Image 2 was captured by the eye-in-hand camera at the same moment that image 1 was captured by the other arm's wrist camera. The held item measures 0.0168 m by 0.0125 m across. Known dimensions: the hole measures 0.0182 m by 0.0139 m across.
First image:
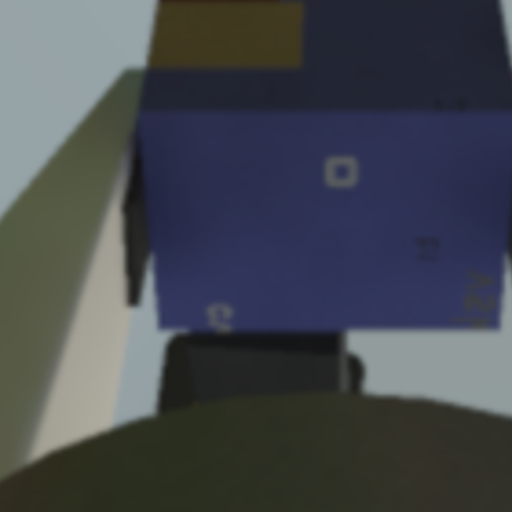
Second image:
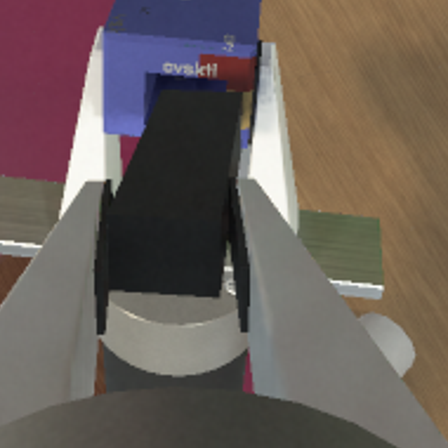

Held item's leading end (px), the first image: (268, 297)
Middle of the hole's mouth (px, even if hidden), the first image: (310, 251)
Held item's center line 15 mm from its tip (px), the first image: (274, 358)
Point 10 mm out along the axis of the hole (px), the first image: (310, 315)
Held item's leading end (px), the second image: (201, 119)
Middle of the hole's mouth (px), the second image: (184, 102)
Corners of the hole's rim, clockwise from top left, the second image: (144, 72), (227, 80), (223, 132), (143, 124)
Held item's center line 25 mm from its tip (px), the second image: (188, 166)
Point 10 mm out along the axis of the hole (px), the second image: (179, 127)
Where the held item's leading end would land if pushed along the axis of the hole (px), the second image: (206, 90)
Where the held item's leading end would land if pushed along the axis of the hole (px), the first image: (266, 224)
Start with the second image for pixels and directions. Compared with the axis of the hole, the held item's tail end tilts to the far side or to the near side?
Near side
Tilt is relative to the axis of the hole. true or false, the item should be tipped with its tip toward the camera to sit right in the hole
true
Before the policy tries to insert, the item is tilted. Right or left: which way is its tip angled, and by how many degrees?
Right, 2 degrees
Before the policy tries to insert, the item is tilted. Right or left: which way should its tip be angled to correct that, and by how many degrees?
Left, 2 degrees
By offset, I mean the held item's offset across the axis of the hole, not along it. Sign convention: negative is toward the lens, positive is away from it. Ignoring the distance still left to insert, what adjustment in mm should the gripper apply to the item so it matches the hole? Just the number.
4
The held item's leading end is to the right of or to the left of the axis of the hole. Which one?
Right
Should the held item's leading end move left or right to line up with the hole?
Left
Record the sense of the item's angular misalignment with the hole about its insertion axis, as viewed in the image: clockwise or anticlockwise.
anticlockwise
